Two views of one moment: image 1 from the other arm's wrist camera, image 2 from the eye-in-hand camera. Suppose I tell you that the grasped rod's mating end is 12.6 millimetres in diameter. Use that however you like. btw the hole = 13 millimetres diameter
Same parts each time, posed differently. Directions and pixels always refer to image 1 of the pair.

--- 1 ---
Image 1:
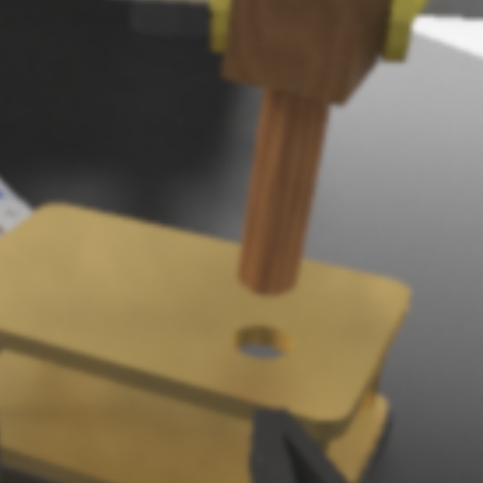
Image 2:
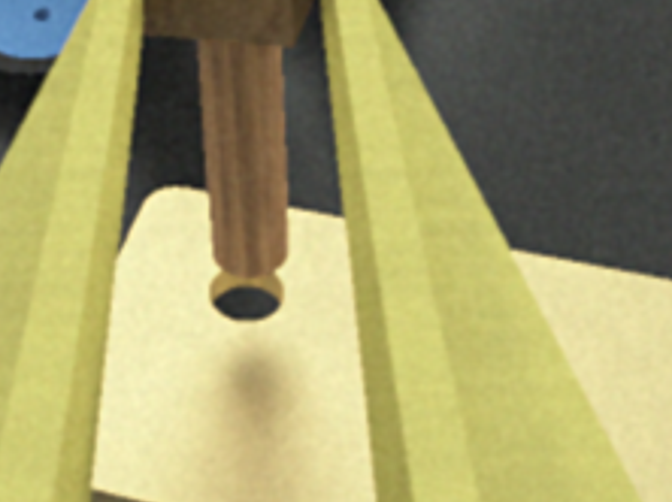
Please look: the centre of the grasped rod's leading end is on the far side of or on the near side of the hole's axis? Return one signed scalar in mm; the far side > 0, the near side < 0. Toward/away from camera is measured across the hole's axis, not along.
4
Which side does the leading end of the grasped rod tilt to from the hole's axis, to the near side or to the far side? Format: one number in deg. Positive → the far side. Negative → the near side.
5
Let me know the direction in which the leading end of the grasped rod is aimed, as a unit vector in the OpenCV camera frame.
[-0.05, 0.77, 0.64]
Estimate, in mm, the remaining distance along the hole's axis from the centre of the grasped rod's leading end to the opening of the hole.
12 mm

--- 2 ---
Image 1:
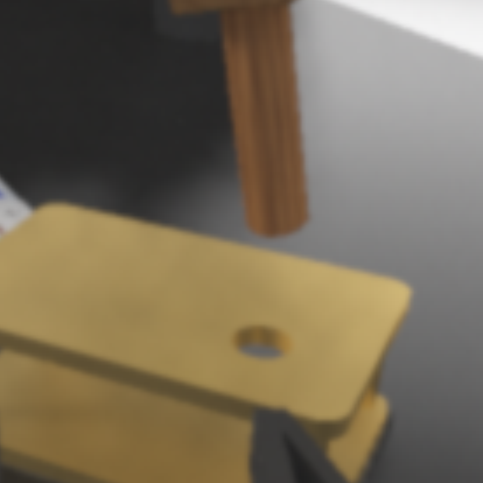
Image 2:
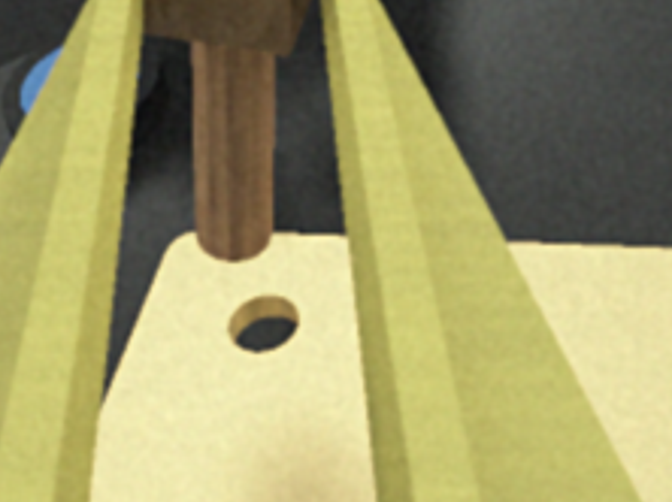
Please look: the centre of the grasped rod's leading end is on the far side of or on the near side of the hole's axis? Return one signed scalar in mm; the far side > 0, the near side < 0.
6
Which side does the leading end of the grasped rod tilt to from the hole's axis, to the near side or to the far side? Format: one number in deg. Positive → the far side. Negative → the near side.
-1
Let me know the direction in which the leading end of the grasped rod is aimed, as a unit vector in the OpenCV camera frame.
[0.18, 0.84, 0.51]
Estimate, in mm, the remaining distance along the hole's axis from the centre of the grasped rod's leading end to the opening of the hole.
24 mm

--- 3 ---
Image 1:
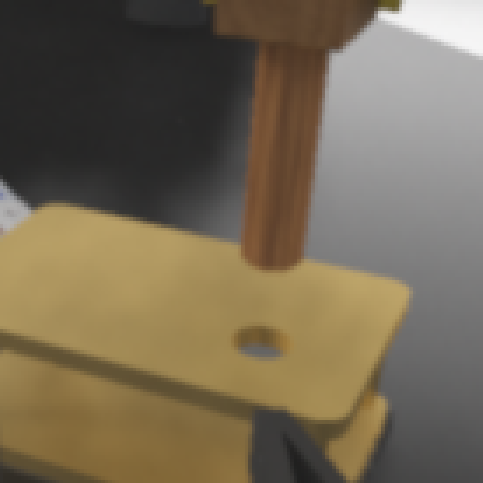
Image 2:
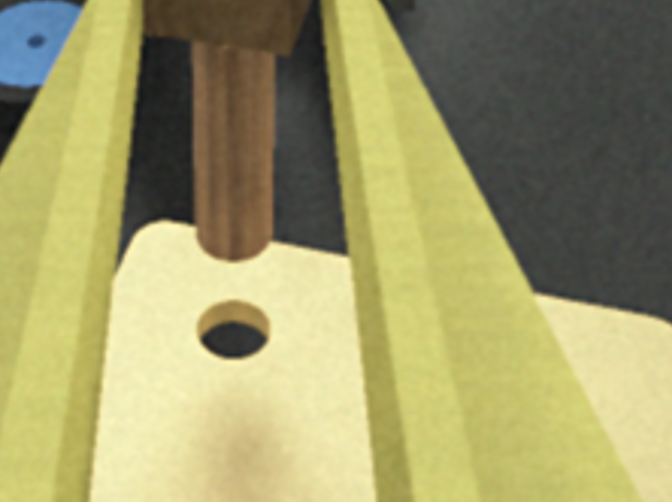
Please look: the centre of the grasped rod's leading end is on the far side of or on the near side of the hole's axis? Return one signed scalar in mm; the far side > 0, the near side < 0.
0
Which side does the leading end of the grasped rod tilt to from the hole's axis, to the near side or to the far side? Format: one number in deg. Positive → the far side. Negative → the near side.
0
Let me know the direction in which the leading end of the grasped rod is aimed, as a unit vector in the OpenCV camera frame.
[-0.02, 0.82, 0.57]
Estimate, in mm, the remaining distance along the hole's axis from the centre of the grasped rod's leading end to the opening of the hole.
19 mm

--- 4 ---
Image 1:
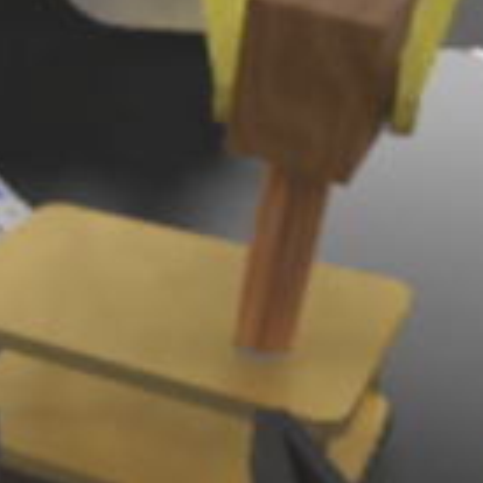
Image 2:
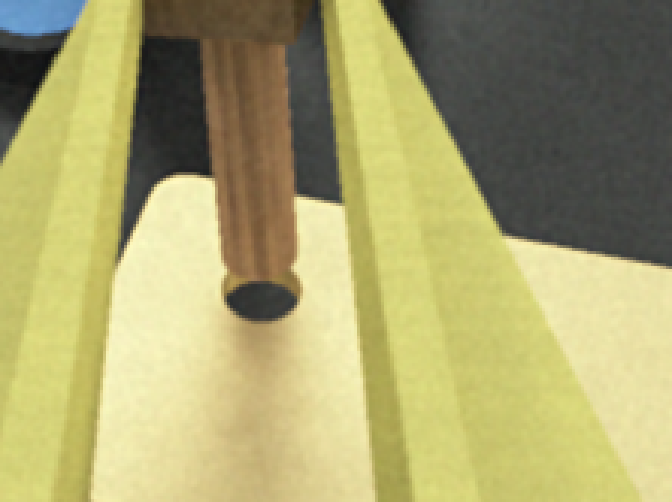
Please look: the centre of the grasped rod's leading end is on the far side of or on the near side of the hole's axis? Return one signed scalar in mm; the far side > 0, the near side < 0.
-3
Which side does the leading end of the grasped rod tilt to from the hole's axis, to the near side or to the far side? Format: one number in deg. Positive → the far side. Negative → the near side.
7
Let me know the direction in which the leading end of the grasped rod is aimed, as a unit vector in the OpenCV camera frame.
[-0.07, 0.74, 0.67]
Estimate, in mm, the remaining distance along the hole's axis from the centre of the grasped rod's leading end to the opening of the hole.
3 mm

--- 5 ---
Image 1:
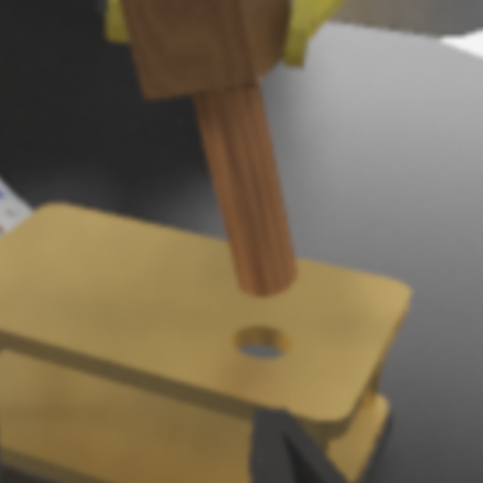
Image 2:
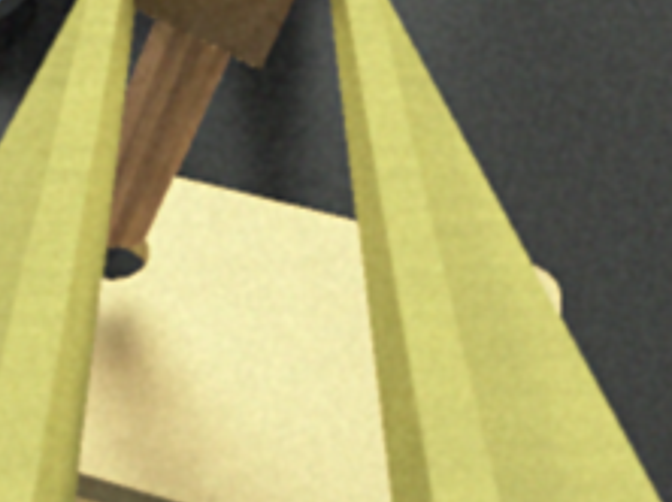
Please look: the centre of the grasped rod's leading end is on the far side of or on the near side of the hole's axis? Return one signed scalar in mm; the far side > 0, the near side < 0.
5
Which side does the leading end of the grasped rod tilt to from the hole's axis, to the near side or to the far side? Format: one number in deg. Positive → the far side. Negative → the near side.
-1
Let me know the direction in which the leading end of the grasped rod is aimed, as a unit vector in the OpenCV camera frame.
[0.26, 0.83, 0.50]
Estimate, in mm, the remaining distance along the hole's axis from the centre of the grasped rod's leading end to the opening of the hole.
11 mm

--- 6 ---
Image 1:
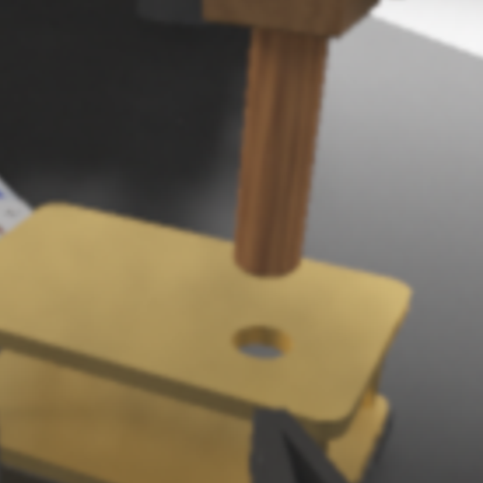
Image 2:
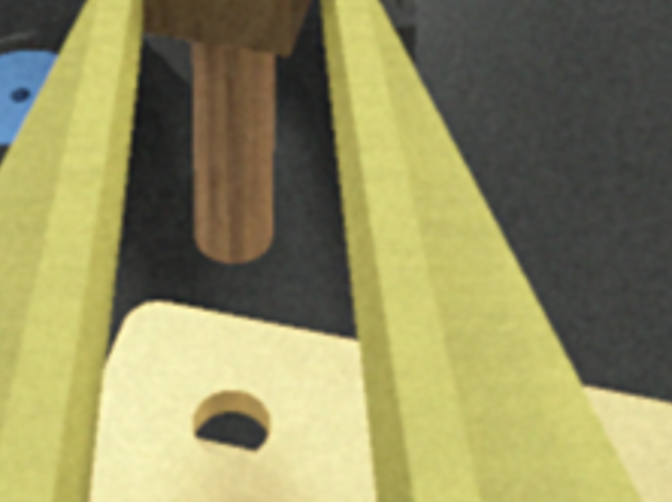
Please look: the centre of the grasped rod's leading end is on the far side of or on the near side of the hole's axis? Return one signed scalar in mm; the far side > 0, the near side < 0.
-14
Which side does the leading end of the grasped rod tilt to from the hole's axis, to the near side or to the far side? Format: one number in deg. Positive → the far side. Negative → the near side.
0
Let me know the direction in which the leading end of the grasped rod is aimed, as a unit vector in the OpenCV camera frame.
[-0.02, 0.82, 0.57]
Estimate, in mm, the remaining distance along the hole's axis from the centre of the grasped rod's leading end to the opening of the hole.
25 mm
